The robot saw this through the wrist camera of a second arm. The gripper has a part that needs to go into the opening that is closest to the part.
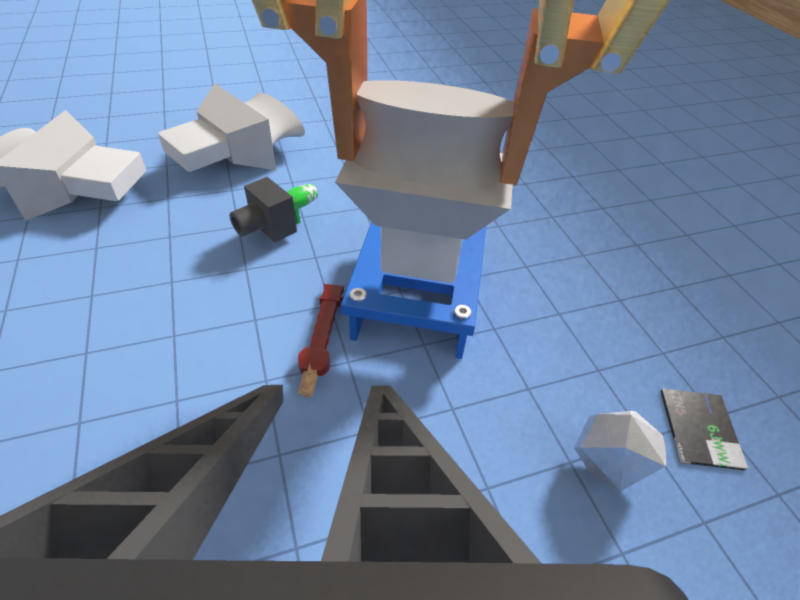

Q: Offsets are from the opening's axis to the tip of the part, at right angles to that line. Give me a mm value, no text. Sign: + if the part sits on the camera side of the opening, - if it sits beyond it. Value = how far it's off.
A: -2.2
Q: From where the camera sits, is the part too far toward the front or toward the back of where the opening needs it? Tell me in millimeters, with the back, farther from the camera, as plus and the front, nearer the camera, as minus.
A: +2.2 mm
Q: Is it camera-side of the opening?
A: No.
